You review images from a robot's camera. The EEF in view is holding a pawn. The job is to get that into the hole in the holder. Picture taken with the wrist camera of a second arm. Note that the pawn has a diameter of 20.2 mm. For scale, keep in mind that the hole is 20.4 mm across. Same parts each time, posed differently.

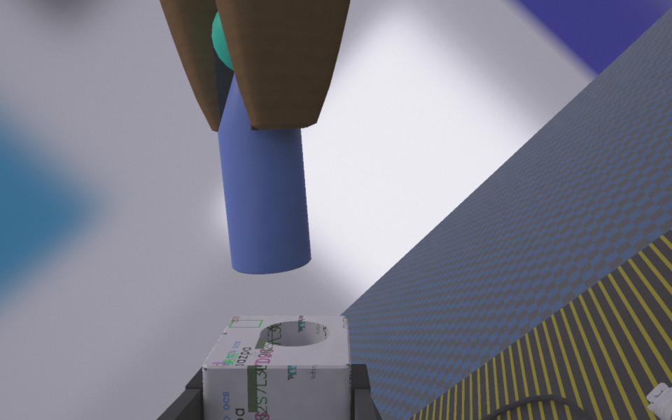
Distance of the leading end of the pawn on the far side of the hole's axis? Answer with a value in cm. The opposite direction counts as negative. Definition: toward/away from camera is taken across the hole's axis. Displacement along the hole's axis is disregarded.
-1.4
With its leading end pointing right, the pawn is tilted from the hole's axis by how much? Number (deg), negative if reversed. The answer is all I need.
4
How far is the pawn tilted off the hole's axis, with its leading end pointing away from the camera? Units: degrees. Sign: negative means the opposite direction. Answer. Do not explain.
2
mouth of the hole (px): (295, 332)
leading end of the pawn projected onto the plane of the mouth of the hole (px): (273, 352)
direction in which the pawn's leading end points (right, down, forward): [0.07, 0.99, 0.16]
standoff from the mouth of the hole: 2.4 cm

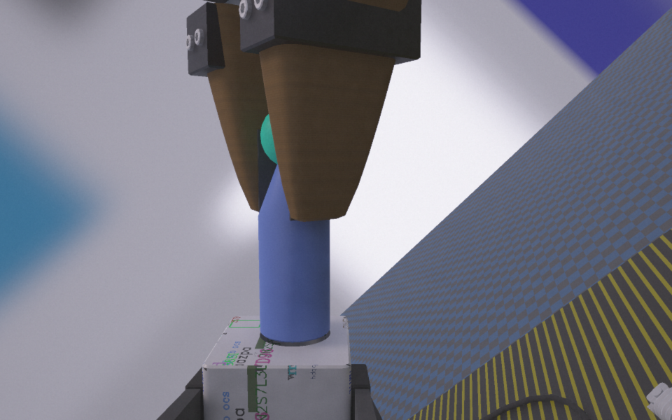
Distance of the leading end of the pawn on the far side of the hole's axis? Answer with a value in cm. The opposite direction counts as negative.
0.0
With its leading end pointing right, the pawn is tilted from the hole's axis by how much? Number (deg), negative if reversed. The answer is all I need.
0
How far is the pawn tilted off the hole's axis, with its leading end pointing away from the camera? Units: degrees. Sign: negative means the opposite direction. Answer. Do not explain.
0
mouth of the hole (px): (295, 332)
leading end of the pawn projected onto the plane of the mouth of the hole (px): (295, 332)
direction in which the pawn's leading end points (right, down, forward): [0.00, 0.99, 0.11]
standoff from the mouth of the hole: 0.1 cm

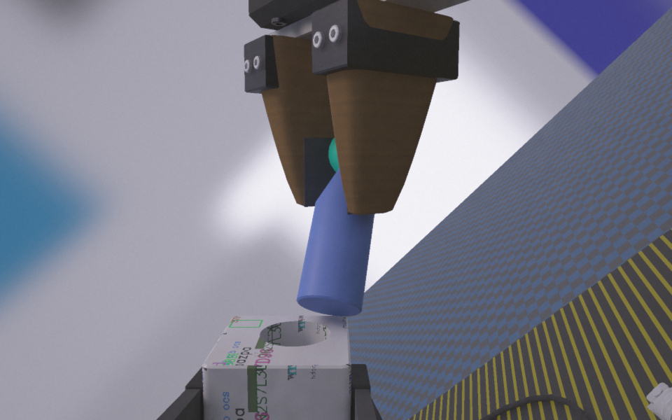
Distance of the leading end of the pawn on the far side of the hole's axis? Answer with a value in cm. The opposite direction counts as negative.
0.6
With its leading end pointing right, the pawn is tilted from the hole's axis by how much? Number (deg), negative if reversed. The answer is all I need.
-10
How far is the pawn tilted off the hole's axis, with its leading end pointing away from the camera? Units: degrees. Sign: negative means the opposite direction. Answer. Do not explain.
-32
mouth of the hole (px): (295, 332)
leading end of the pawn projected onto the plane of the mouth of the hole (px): (328, 324)
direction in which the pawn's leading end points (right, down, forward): [-0.15, 0.89, -0.43]
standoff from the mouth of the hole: 0.5 cm

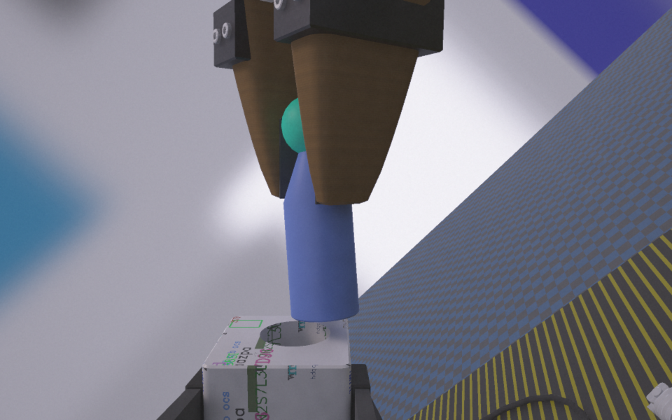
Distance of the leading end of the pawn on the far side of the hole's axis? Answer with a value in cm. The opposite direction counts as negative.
0.2
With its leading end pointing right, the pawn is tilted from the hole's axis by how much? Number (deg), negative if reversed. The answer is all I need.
4
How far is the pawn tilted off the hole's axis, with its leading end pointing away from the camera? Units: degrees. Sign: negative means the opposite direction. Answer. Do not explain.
-6
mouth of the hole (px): (295, 332)
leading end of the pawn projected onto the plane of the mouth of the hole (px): (325, 329)
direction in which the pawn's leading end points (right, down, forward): [0.07, 1.00, 0.01]
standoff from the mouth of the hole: 0.5 cm

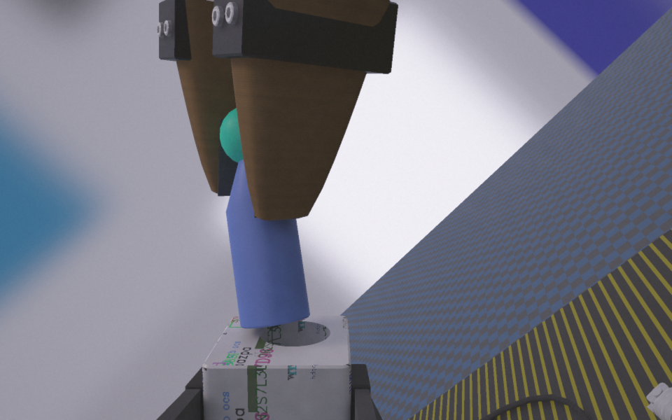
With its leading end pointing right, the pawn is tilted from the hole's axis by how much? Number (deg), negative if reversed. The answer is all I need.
7
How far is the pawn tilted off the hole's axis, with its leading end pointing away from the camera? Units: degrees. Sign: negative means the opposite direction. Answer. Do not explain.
-13
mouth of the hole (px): (295, 332)
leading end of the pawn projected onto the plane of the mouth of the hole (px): (276, 333)
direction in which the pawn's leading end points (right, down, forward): [0.15, 0.98, -0.11]
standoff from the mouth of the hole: 0.3 cm

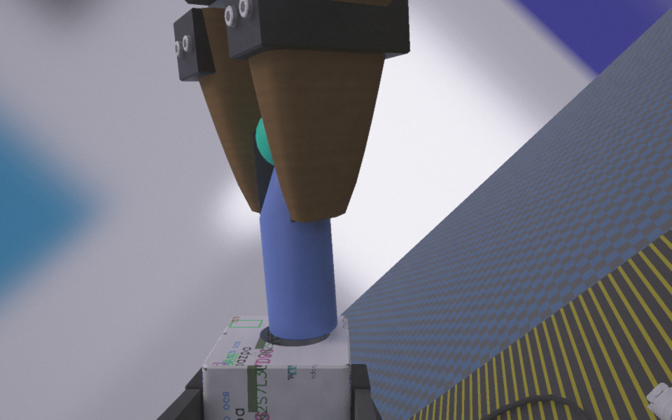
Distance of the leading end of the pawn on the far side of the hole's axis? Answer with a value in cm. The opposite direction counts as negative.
0.2
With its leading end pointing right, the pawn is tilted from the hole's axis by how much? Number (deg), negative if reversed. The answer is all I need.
4
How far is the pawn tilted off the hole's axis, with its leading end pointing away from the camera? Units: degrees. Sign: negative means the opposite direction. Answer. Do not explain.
2
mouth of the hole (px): (295, 332)
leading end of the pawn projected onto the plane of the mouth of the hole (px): (303, 329)
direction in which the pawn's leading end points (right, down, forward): [0.07, 0.99, 0.15]
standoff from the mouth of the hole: 0.1 cm

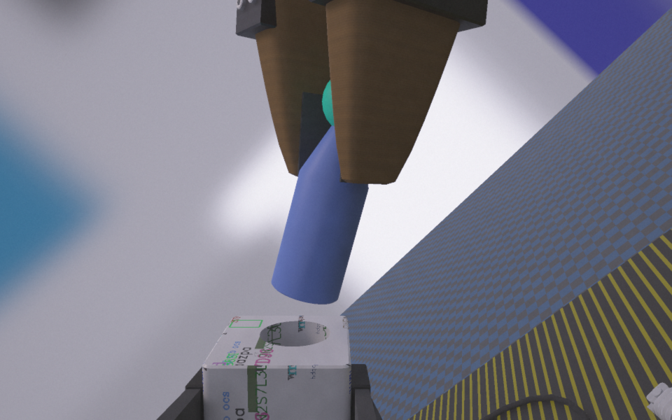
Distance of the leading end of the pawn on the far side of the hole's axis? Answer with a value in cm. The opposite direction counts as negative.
0.2
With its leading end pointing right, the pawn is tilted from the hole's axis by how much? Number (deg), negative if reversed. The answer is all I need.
-15
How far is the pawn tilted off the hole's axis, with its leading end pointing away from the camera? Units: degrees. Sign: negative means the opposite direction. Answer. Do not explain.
3
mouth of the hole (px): (295, 332)
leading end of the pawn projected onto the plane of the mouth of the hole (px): (304, 330)
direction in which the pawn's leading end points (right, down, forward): [-0.26, 0.96, 0.14]
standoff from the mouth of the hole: 1.2 cm

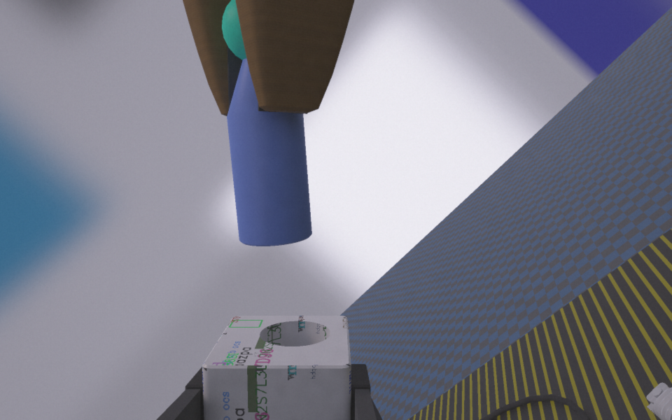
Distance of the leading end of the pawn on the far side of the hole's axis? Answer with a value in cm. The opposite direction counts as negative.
-0.2
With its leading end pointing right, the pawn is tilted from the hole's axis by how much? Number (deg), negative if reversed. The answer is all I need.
4
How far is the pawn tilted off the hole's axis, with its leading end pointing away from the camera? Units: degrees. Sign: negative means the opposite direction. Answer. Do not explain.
3
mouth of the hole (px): (295, 332)
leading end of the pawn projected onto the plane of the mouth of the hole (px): (277, 336)
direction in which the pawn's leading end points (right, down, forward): [0.06, 0.98, 0.17]
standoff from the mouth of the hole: 2.8 cm
